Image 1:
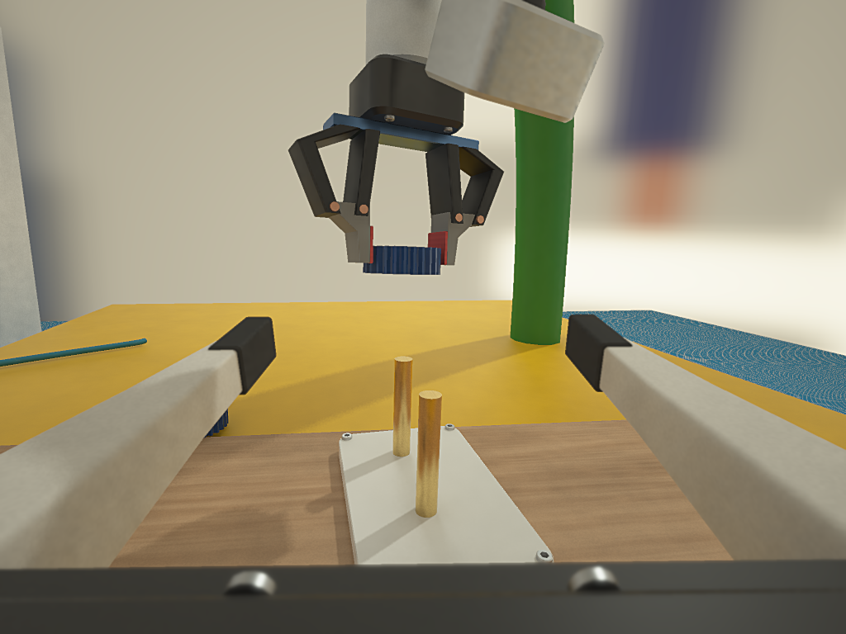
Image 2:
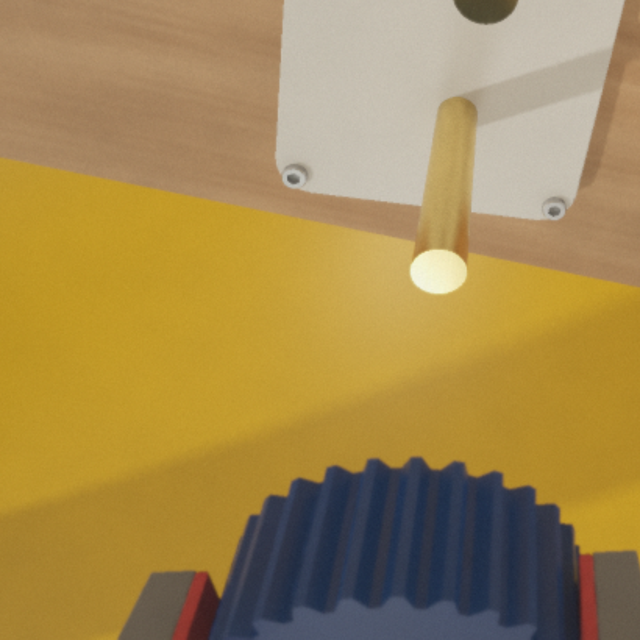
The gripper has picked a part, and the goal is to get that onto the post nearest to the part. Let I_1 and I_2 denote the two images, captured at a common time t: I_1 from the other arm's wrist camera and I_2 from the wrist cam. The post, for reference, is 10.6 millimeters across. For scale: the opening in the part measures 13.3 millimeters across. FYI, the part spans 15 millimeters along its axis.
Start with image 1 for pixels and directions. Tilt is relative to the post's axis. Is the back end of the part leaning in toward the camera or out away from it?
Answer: away
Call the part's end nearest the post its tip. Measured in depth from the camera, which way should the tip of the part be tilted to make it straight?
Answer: Away from the camera
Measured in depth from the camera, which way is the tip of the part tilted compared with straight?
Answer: Toward the camera
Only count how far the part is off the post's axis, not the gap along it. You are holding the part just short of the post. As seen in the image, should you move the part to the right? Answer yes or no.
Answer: Yes
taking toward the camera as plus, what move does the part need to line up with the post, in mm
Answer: +4.6 mm
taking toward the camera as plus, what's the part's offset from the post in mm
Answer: -4.6 mm
